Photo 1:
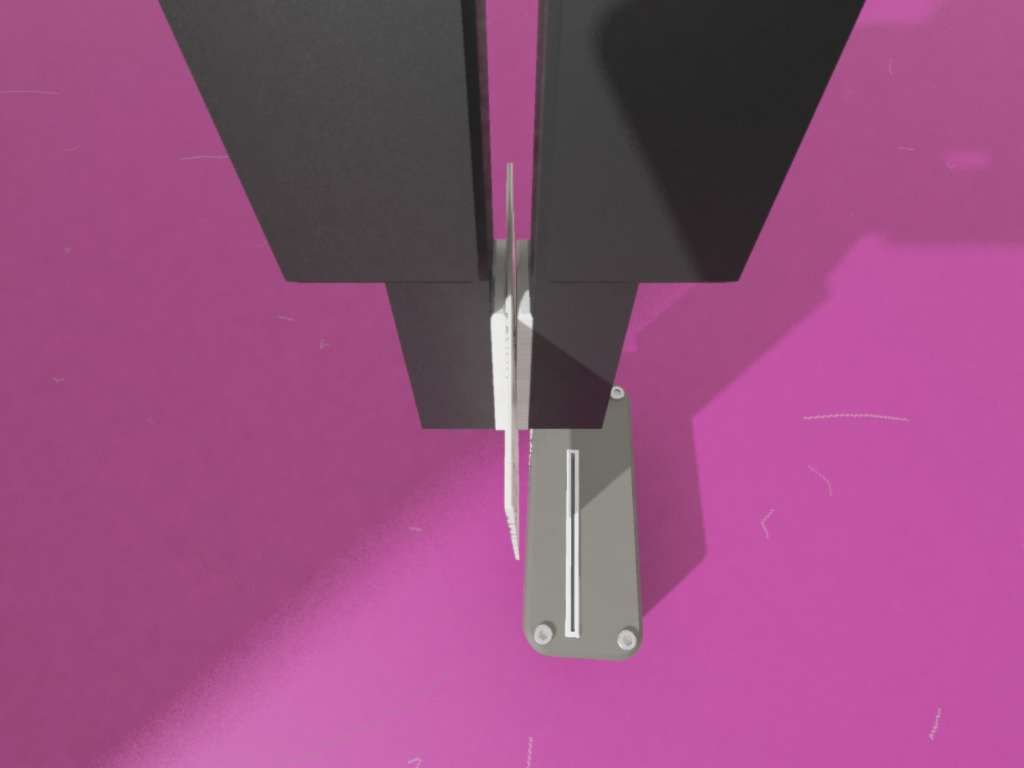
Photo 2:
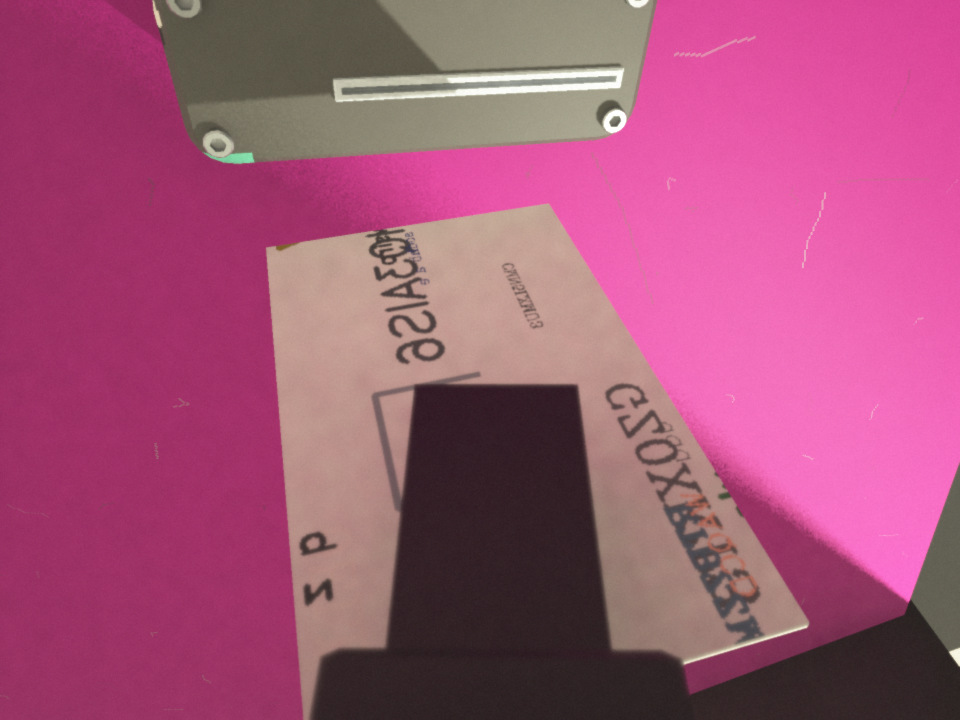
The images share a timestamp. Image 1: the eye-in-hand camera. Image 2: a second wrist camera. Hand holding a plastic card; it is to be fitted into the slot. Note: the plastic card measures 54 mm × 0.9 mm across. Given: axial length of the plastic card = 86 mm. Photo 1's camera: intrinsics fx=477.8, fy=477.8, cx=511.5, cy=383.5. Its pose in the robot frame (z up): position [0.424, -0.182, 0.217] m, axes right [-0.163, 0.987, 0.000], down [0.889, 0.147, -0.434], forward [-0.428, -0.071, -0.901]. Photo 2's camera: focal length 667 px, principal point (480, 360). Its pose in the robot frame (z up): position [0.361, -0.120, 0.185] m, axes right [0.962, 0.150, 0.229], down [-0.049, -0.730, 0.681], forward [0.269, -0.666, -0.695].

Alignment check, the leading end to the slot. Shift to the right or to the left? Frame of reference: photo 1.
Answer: Right
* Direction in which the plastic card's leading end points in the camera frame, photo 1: [0.02, 0.40, 0.91]
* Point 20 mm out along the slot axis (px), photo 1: (581, 525)
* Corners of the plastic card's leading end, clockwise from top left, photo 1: (515, 386), (518, 385), (519, 554), (516, 554)
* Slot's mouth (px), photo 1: (573, 535)
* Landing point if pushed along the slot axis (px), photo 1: (516, 478)

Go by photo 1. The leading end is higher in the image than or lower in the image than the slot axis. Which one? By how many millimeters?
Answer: Higher, 18.3 mm

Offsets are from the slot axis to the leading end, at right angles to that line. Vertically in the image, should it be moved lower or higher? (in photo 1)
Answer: Lower
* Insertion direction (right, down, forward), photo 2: [-0.23, -0.68, 0.70]
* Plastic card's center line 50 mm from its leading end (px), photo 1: (514, 403)
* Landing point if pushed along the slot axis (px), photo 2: (399, 180)

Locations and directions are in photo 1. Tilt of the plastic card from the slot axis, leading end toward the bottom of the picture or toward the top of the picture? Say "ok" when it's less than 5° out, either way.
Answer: ok

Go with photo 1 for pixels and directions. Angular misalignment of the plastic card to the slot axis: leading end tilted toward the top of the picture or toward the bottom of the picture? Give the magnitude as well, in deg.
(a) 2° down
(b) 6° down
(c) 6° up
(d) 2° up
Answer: d
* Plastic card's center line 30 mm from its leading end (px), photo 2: (449, 331)
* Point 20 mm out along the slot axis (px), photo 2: (512, 130)
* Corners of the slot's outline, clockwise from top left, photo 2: (346, 87), (612, 75), (611, 82), (347, 94)
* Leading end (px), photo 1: (517, 463)
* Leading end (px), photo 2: (412, 226)

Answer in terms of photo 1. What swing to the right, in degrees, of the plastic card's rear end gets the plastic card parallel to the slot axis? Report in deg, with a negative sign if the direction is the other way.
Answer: 1

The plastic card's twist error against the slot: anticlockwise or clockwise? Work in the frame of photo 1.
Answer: The twist error is anticlockwise.

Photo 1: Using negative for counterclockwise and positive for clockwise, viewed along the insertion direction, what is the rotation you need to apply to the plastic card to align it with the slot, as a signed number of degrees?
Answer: +3°
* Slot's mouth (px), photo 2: (484, 84)

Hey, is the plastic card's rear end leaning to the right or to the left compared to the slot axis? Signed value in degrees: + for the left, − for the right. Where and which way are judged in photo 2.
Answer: -1

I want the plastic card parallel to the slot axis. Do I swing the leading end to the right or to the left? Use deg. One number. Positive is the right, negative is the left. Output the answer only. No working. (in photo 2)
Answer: 1
